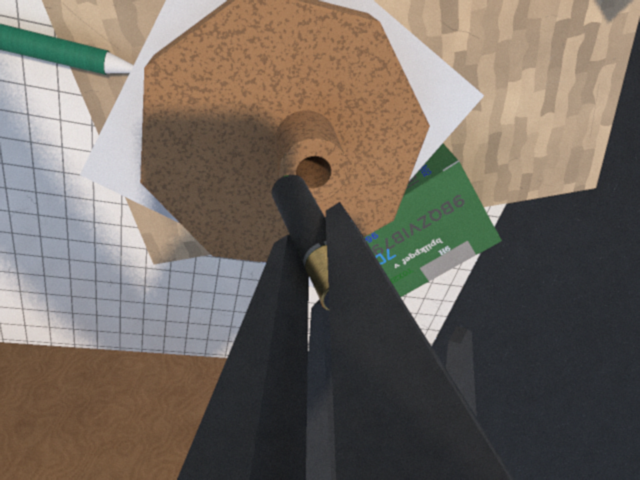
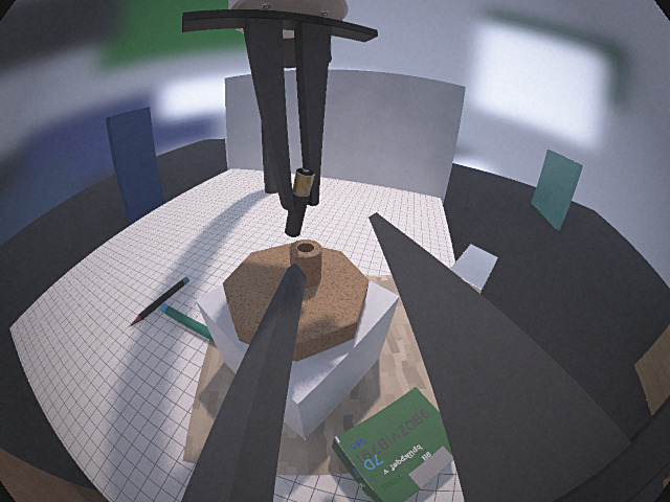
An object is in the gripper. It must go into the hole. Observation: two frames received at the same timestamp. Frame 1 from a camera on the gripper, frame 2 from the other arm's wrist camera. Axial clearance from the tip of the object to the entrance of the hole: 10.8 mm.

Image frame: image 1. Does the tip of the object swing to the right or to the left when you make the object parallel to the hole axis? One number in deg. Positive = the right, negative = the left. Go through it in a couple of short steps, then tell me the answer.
Tip at x=288, y=189
30 mm back along its center line: x=322, y=255
If it were straight, that would be at x=297, y=248
The difference has a component of 23.6 px to the right
At about 4.12 px/mm, that's 23.6 / 4.12 = 5.7 mm
Its rear end leans asin(5.7 / 30) = 11° that way, so its tip points to the left
So: +11
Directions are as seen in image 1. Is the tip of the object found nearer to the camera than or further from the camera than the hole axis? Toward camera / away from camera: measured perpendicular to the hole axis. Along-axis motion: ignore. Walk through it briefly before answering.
Image 1: tip at x=288, y=189, hole at x=313, y=172
Image 2: tip at x=292, y=232, hole at x=305, y=247
Let g be the gap along the axis, d the offset away from image 1's camera, and s the offset to the right in image 1
s ≈ -8.5 mm
In image 1 it looks 2.8 mm out along the axis: 0.45 g + 0.89 d + 0.06 s = 2.8
In image 2 it looks 9.9 mm out along the axis: 0.83 g - 0.55 d + 0.01 s = 9.9
Solving: g = 10.9 mm, d = -1.8 mm
So: nearer
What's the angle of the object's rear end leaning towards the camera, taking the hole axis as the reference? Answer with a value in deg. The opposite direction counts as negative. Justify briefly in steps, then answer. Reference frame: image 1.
Tip at x=288, y=189
30 mm back along its center line: x=322, y=255
If it were straight, that would be at x=297, y=248
The difference has a component of 14.7 px further from the camera
At about 3.32 px/mm, that's 14.7 / 3.32 = 4.4 mm
Its rear end leans asin(4.4 / 30) = 8° that way, so its tip points nearer to the camera
So: -8
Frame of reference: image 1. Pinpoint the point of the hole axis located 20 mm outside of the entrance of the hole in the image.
x=321, y=204
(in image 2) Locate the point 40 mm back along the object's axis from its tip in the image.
x=304, y=177
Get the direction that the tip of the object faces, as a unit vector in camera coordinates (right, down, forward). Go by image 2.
[-0.26, 0.72, 0.64]
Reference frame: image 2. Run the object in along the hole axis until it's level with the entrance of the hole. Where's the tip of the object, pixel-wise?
x=293, y=246
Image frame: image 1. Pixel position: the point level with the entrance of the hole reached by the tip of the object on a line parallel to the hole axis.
x=286, y=172
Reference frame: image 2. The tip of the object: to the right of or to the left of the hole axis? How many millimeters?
left, 8.5 mm
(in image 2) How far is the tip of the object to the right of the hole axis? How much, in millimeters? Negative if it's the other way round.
-8.5
